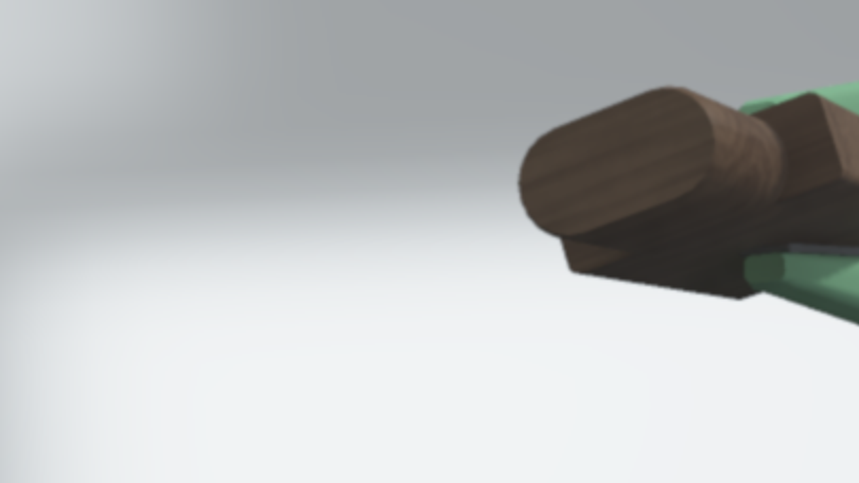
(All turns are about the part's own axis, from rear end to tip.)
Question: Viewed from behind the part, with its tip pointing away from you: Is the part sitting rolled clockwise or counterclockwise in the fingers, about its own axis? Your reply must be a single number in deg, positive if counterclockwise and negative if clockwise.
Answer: -15

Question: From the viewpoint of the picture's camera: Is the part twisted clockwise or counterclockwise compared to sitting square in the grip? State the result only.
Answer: counterclockwise

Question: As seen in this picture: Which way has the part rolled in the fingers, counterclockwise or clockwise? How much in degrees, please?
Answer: counterclockwise, 15 deg

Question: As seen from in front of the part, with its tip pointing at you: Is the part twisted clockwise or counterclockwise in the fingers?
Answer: counterclockwise

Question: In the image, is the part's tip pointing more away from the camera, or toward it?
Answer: toward
